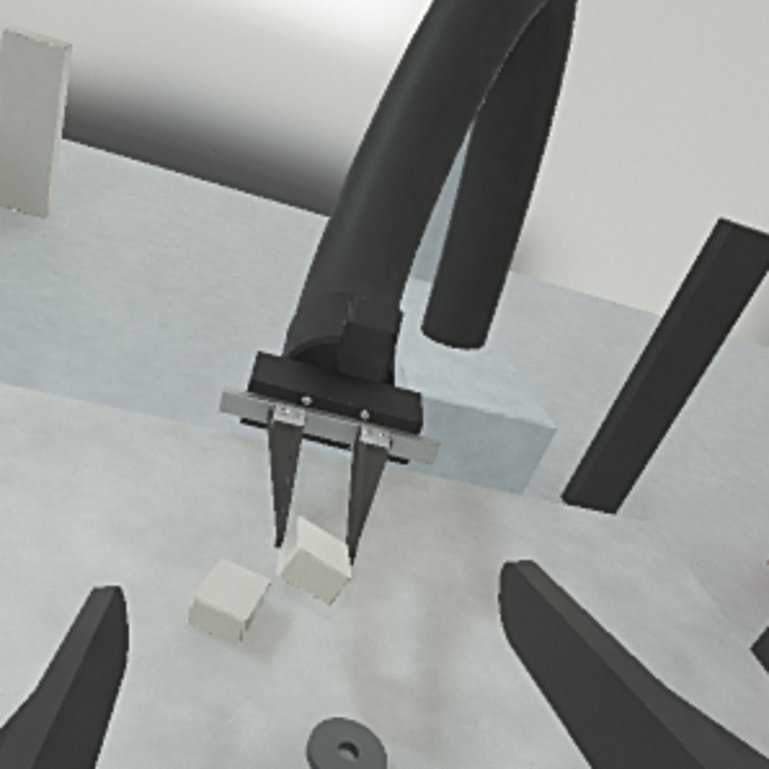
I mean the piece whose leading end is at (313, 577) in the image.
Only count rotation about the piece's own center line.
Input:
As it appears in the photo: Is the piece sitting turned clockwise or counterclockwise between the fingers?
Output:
Clockwise
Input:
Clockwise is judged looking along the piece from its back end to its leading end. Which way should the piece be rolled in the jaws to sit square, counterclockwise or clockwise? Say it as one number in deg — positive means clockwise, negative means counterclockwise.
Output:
+19
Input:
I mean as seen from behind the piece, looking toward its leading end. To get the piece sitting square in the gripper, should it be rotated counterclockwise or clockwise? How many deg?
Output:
Clockwise, 19°
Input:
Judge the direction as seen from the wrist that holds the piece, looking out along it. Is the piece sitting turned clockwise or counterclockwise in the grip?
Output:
Counterclockwise
